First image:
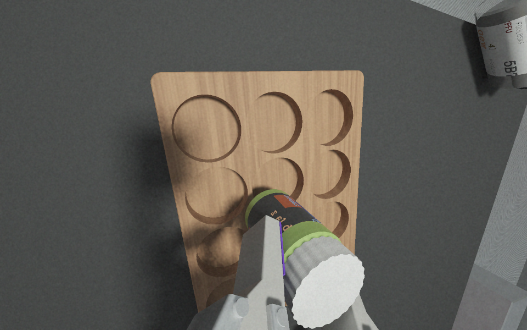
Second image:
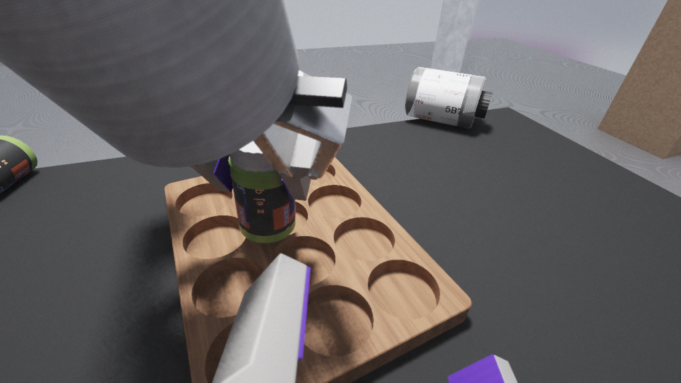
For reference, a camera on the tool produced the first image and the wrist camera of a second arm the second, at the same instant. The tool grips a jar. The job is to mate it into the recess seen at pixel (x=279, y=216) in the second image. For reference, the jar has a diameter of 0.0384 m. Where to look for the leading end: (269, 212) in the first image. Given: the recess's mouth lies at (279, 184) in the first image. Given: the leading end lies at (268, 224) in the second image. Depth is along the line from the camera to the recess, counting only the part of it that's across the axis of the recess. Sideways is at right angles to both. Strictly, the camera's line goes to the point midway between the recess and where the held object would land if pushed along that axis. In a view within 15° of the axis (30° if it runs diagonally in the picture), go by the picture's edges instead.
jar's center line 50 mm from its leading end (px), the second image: (262, 164)
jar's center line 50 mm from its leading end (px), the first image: (305, 259)
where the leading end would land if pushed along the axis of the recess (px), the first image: (265, 206)
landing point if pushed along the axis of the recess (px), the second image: (269, 235)
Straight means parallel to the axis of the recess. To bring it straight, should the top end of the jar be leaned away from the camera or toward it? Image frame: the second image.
Lean it 2 degrees away from the camera.
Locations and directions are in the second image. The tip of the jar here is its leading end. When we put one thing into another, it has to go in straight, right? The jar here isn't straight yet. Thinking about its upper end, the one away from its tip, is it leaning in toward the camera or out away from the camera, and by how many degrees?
In toward the camera, 2 degrees.
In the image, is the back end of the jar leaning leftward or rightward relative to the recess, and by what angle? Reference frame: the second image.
Rightward, 2°
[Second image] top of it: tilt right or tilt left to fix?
left
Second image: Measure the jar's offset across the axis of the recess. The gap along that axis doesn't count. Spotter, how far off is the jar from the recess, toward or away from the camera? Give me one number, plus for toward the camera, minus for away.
+18.6 mm
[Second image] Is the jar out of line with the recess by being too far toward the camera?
Yes
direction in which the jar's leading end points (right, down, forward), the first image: [-0.34, -0.25, 0.91]
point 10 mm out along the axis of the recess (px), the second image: (278, 206)
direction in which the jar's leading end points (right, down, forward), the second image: [-0.07, 0.79, 0.62]
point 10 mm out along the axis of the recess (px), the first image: (284, 189)
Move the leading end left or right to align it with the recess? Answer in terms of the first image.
right
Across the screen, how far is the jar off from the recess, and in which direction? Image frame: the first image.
19.8 mm to the left
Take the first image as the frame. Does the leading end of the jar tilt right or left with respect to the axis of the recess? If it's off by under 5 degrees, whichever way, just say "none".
none
